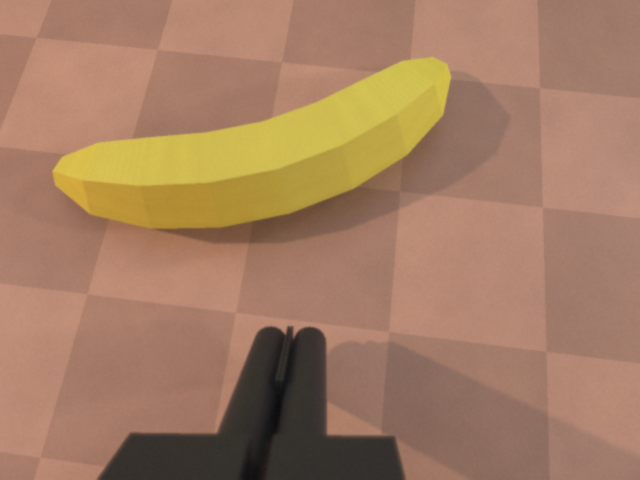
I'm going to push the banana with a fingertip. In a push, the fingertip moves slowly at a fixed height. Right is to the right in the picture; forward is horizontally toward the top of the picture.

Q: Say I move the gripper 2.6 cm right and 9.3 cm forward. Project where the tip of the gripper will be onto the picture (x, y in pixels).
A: (366, 96)

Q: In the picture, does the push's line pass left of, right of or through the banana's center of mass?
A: Right of it

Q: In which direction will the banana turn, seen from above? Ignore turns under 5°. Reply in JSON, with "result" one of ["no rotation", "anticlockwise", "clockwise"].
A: {"result": "anticlockwise"}

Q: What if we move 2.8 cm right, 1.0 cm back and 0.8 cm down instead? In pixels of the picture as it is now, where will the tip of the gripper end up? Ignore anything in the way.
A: (382, 390)

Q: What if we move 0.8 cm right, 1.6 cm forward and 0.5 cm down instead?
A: (316, 308)

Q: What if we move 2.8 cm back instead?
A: (288, 457)

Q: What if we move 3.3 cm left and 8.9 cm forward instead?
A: (203, 104)

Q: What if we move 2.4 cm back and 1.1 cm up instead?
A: (286, 442)
